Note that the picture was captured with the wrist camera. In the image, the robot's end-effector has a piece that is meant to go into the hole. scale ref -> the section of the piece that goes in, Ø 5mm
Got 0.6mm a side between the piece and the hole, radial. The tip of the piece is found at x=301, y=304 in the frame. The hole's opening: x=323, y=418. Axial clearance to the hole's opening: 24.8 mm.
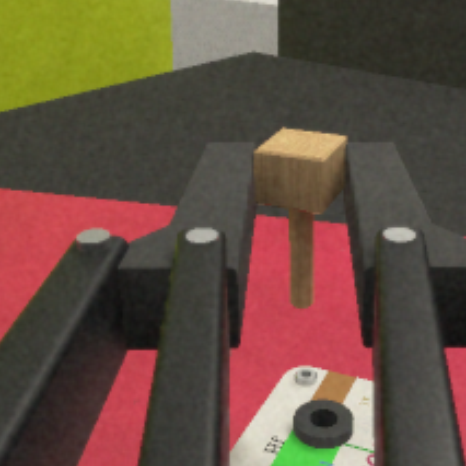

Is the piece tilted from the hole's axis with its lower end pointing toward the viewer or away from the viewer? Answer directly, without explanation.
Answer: Away

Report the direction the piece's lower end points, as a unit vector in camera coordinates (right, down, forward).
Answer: [0.00, 0.92, 0.39]

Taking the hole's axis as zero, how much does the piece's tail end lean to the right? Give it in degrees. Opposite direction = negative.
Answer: -1

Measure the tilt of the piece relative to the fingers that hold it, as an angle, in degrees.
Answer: 90°

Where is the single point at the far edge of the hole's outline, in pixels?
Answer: x=323, y=409

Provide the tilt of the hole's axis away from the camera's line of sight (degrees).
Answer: 52°

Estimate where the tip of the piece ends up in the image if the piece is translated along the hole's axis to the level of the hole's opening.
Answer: x=299, y=404

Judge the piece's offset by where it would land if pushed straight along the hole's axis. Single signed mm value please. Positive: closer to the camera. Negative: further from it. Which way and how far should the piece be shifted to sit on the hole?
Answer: 5

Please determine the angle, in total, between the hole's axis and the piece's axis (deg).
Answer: 2°
